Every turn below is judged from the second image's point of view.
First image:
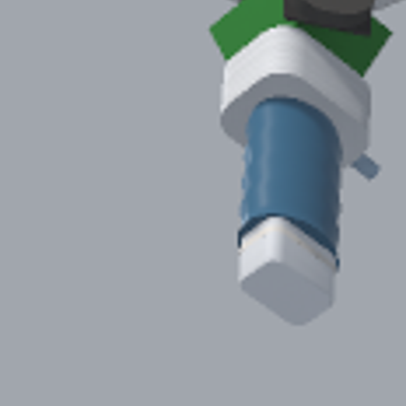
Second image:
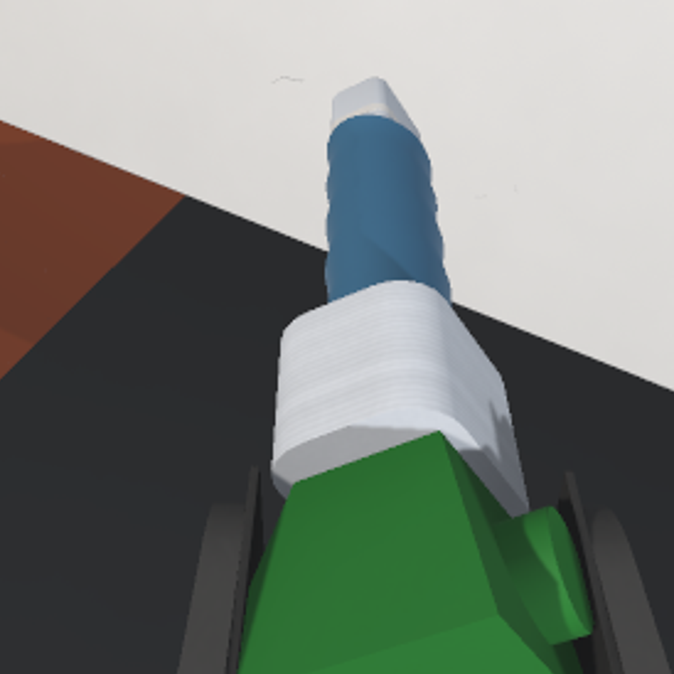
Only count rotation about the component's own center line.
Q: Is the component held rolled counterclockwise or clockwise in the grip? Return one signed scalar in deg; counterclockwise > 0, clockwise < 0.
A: 29.8
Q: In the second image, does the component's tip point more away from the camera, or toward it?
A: Away
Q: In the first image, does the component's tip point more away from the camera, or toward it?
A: Toward
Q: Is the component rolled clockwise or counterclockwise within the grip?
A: Counterclockwise
